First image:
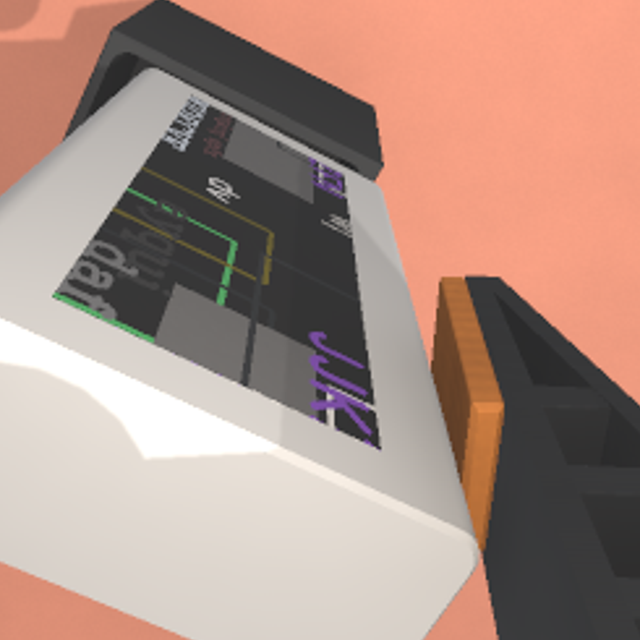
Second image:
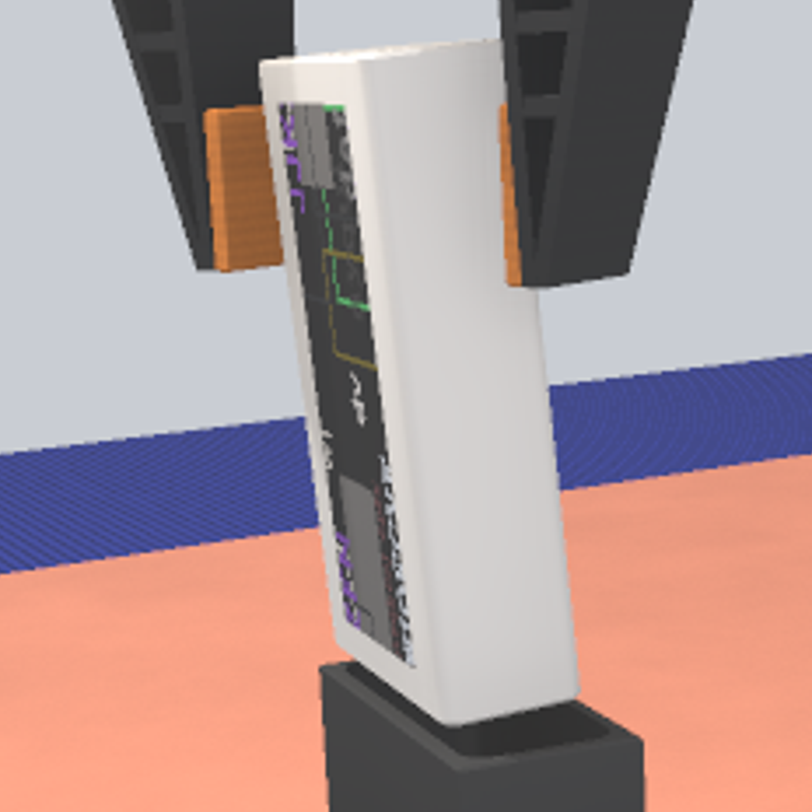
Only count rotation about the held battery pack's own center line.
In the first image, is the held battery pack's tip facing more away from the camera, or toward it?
away

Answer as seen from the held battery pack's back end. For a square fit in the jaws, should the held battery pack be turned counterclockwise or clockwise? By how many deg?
26.7 degrees counterclockwise
